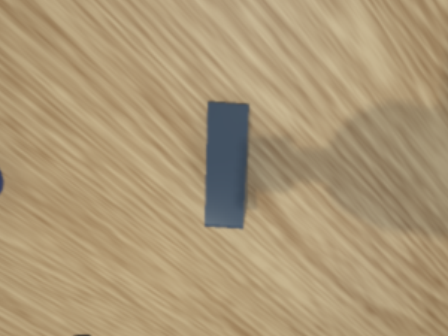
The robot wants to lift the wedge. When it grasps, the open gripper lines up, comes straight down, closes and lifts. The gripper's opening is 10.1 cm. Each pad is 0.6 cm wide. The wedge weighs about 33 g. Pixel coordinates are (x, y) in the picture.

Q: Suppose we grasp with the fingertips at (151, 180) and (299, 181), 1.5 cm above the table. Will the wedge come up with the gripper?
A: Yes.
